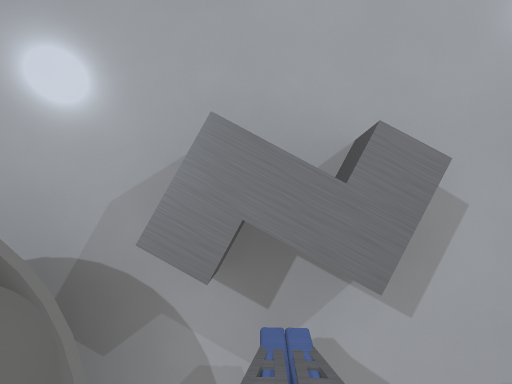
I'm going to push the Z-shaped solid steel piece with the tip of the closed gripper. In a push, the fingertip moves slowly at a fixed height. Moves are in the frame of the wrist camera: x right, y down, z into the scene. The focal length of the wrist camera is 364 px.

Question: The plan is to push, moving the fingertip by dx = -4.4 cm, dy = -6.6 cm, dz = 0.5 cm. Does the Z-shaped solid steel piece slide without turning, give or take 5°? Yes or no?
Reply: No
